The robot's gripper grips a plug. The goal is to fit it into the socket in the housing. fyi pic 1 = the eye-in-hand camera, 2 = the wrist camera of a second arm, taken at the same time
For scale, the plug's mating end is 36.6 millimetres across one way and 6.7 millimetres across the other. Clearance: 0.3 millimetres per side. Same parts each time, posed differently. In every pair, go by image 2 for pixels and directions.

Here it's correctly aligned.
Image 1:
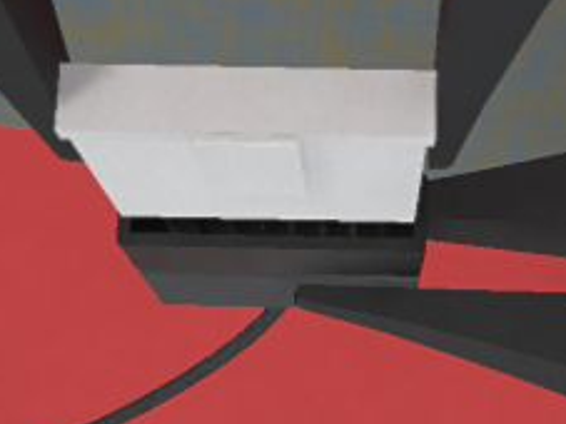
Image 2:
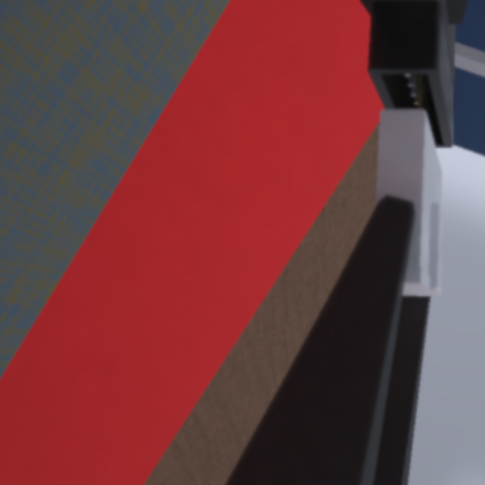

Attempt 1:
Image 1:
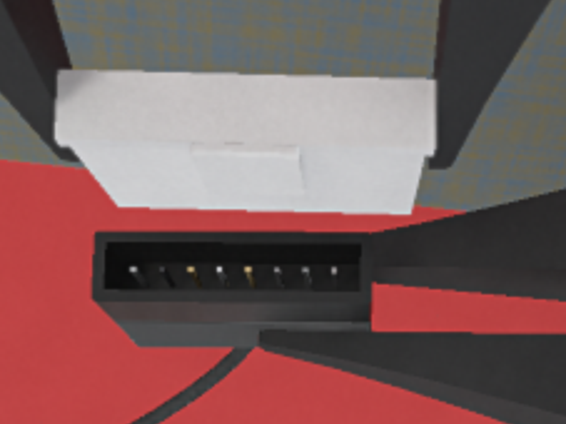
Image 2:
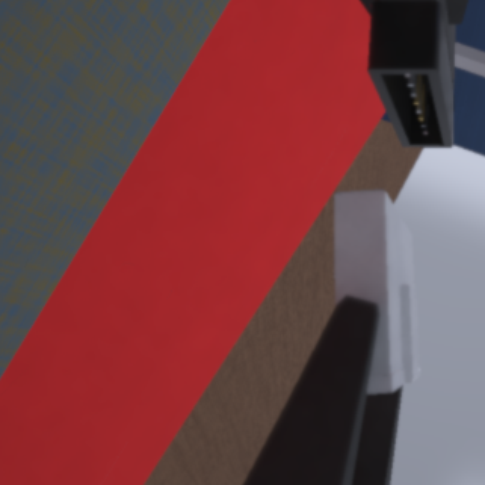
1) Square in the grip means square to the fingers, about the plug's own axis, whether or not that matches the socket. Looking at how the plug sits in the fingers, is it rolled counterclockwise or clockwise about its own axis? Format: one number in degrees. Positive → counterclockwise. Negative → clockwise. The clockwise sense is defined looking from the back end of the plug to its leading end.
0

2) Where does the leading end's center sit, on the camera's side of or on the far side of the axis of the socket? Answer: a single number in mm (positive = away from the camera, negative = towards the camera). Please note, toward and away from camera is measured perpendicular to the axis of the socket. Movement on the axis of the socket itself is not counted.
-5.8

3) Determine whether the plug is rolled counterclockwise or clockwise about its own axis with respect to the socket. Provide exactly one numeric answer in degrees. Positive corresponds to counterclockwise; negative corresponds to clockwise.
-1

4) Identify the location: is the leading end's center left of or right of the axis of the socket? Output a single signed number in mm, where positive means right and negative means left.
-5.5

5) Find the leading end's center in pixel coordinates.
[380, 216]

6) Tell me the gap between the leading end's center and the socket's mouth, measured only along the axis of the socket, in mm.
19.6 mm

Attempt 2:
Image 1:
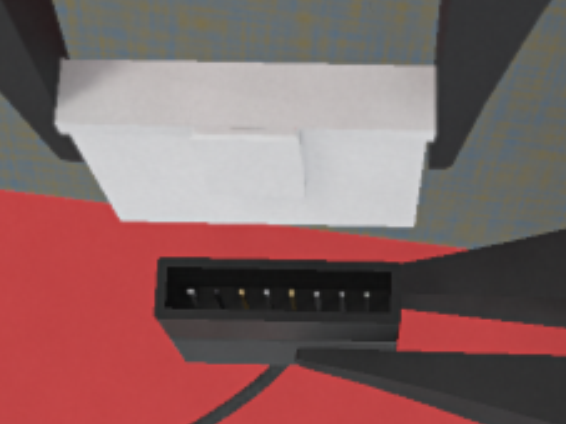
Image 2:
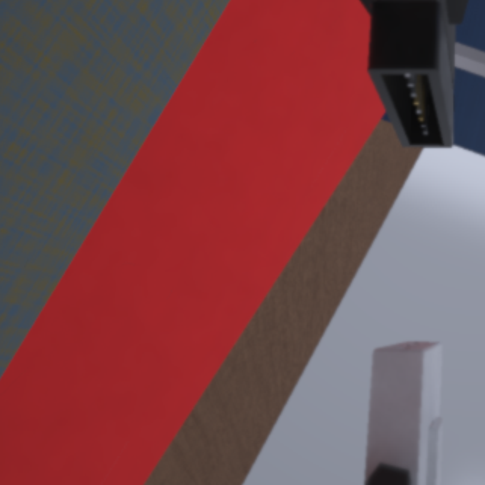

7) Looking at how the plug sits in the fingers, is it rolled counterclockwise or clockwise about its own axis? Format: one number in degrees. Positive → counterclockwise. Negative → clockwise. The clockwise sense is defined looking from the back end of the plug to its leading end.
0

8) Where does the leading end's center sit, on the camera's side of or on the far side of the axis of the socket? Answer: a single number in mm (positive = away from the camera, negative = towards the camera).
-2.0

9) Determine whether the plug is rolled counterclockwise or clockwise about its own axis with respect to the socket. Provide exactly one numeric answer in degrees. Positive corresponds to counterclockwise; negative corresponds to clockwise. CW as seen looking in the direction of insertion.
0

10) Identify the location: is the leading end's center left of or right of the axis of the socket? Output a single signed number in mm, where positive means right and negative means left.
0.8

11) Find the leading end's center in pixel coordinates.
[414, 344]

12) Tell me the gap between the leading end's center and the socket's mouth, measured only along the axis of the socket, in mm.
39.7 mm

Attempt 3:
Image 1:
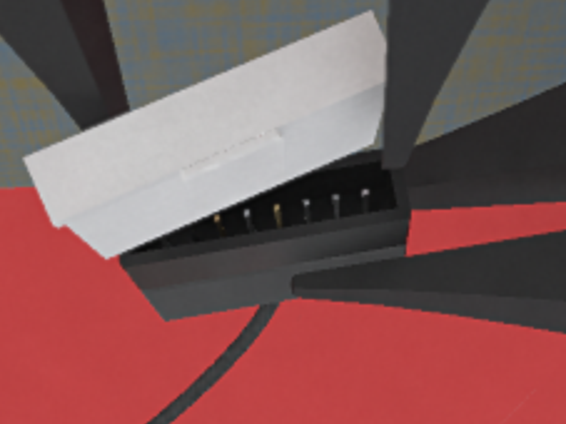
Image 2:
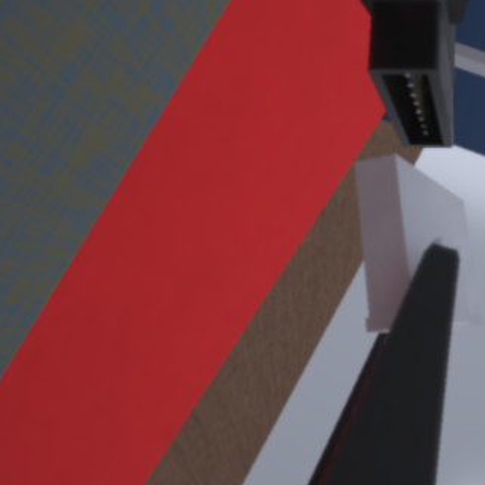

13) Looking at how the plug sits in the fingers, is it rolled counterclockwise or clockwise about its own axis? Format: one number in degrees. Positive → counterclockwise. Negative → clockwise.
26

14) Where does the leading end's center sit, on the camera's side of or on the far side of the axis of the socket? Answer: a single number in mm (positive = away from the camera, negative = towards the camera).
2.7

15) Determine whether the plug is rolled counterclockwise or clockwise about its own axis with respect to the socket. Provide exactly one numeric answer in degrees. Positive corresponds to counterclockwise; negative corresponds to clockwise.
14

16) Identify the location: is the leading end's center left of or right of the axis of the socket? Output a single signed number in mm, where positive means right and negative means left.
0.4

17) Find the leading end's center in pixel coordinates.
[417, 183]

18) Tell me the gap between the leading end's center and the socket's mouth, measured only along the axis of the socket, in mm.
11.9 mm
